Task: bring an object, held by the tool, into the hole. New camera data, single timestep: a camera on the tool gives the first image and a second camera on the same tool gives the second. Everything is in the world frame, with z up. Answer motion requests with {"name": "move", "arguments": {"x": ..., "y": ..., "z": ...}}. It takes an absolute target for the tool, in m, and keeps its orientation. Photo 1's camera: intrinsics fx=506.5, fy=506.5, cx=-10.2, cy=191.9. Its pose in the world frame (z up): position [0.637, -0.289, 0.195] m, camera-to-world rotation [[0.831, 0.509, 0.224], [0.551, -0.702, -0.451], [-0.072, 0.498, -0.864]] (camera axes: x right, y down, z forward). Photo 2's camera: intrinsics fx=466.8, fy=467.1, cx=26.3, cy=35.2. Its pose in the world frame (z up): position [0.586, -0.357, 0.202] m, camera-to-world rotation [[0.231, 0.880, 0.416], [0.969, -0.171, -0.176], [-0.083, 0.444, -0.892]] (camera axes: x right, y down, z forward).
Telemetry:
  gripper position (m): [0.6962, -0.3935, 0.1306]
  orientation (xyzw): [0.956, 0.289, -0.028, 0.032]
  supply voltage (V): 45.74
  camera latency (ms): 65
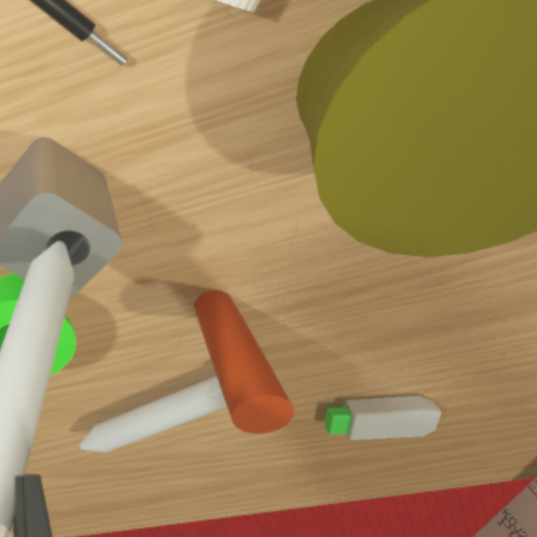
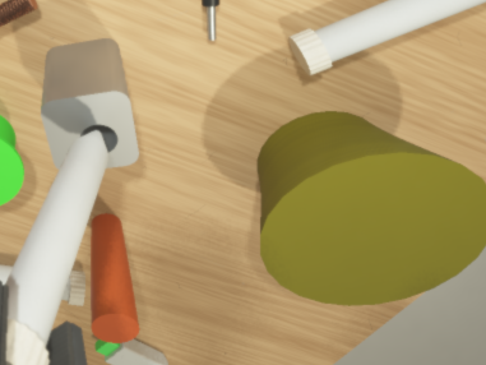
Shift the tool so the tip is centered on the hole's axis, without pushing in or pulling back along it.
{"name": "move", "arguments": {"x": 0.6997, "y": -0.3933, "z": 0.1306}}
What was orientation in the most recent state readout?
[0.956, 0.289, -0.028, 0.032]
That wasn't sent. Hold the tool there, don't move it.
{"name": "move", "arguments": {"x": 0.6962, "y": -0.3935, "z": 0.1306}}
